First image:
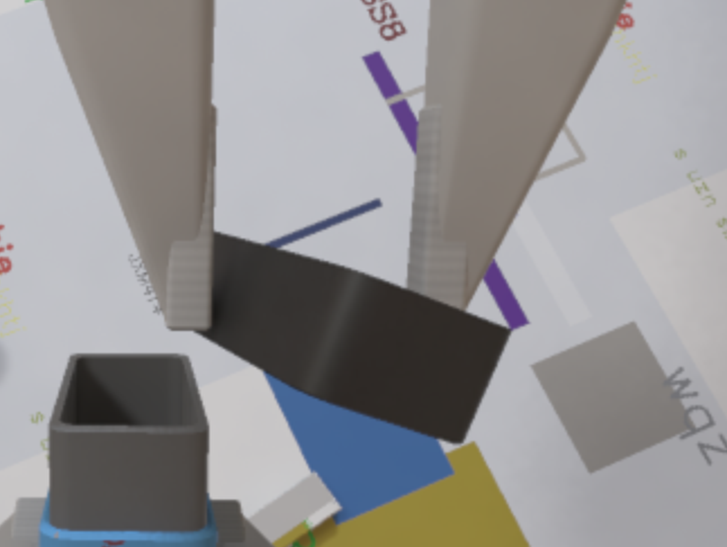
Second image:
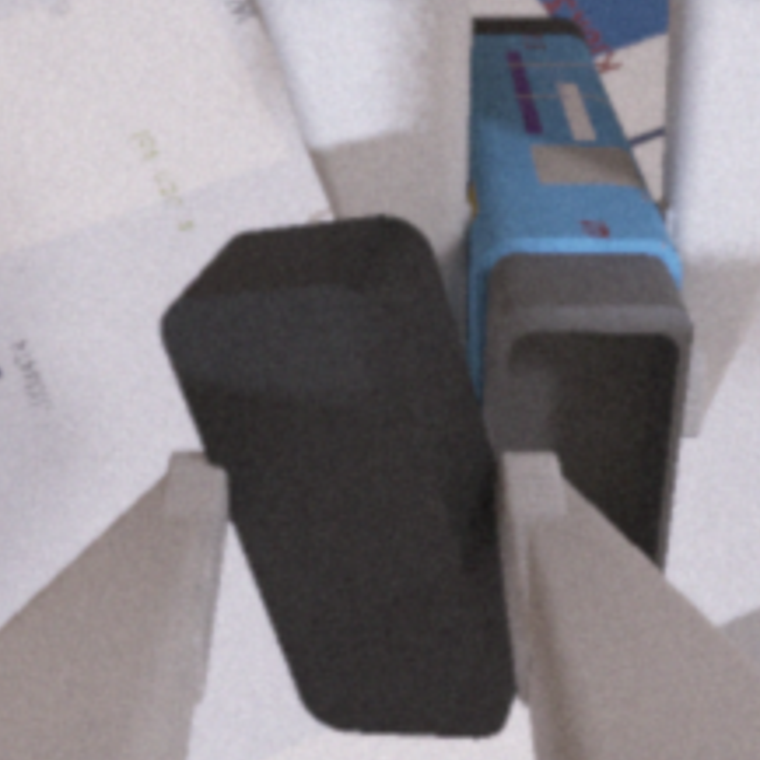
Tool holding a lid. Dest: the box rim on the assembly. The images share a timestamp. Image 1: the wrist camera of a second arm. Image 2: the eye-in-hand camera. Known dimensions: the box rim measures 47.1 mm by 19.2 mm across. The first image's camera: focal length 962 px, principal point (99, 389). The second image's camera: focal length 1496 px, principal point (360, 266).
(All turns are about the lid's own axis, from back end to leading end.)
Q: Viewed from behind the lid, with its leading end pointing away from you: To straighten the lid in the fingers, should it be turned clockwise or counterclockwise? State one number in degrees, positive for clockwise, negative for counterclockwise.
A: 18
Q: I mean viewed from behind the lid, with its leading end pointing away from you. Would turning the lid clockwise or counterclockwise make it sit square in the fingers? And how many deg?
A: clockwise, 18°
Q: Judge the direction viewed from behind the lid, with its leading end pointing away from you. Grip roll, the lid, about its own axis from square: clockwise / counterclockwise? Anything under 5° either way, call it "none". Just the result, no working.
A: counterclockwise
